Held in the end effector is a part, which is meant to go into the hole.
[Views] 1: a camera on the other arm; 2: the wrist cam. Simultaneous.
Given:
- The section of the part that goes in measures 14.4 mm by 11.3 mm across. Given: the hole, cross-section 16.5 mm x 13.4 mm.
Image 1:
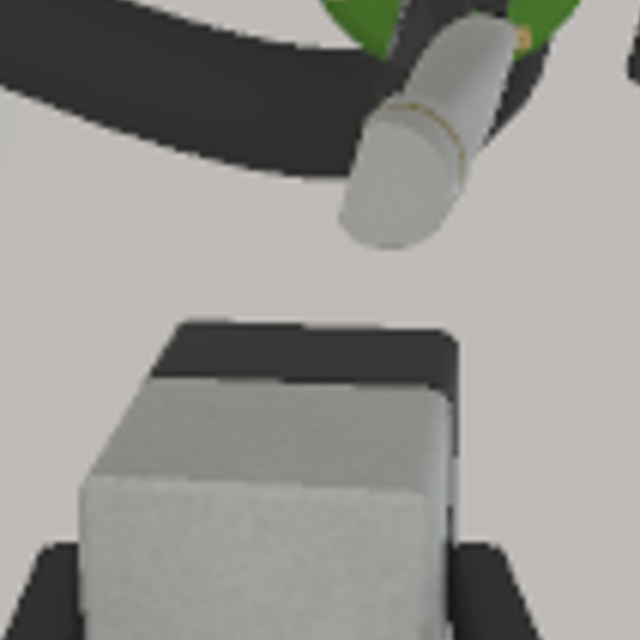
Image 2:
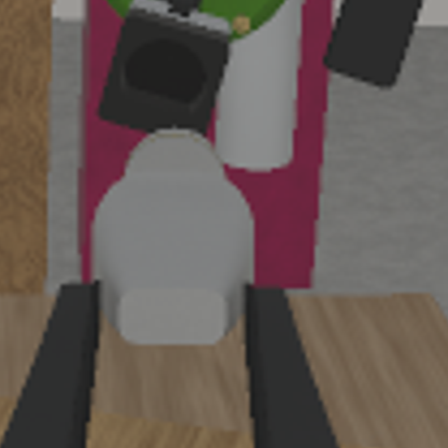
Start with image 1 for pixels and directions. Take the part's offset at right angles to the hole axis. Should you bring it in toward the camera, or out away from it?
Out away from it
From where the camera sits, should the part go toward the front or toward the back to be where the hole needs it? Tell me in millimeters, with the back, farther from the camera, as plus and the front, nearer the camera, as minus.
+4.3 mm
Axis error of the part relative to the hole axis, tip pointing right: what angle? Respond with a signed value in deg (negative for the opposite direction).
-6
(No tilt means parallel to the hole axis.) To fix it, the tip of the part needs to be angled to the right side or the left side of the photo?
It needs to be angled to the right side.
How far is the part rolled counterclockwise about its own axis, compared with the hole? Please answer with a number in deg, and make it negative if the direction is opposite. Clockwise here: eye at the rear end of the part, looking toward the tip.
15
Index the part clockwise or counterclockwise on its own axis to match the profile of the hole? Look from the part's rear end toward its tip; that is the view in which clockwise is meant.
Clockwise
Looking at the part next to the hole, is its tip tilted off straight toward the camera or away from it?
Its tip is tilted off away from the camera.
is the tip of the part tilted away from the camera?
yes
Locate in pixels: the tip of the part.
(386, 186)
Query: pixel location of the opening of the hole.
(314, 461)
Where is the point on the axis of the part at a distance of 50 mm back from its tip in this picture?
(456, 97)
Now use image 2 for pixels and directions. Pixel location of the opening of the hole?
(163, 81)
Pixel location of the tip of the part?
(174, 176)
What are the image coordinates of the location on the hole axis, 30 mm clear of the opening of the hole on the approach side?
(156, 112)
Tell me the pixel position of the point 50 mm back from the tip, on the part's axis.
(173, 240)
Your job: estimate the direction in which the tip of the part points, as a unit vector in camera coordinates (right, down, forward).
[0.00, 0.01, 1.00]
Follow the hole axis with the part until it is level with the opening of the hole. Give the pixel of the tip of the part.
(186, 89)
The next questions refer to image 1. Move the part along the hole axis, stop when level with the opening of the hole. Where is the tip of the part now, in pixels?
(310, 404)
